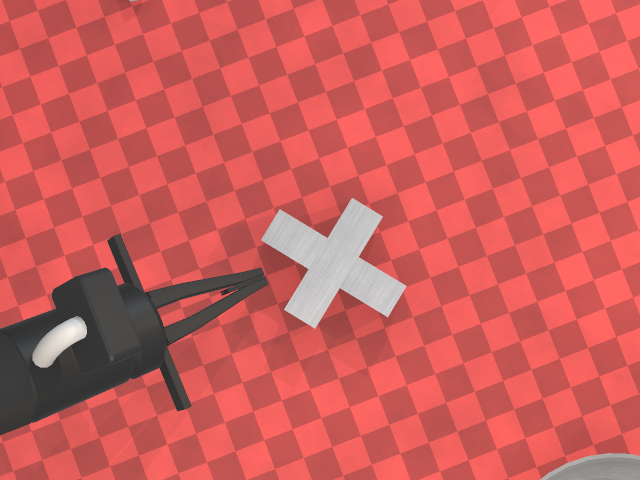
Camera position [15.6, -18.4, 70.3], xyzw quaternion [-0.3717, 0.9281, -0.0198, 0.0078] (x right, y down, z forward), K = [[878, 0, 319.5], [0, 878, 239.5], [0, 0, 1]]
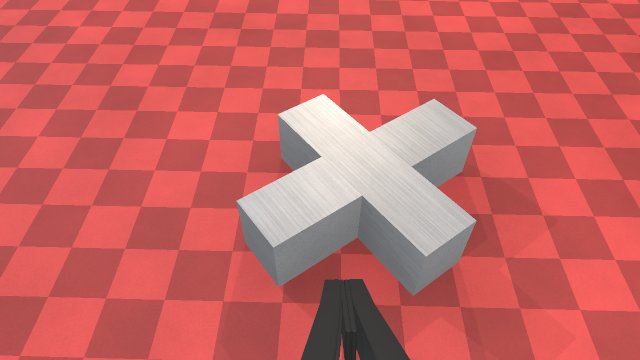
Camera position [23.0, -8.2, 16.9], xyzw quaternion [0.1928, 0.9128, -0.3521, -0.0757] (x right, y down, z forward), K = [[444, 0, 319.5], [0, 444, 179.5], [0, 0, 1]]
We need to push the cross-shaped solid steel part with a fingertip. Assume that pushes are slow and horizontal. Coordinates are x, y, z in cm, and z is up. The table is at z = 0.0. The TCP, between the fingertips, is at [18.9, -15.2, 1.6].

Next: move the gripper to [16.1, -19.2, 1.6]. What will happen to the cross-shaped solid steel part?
It slides along with almost no turn.
